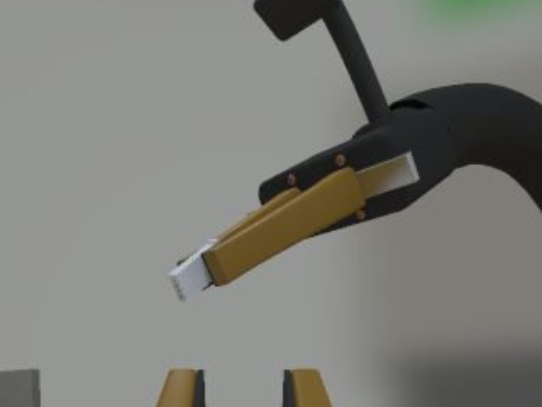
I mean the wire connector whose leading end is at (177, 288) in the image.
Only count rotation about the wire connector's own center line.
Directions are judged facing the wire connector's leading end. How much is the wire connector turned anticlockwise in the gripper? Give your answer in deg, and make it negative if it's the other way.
-12
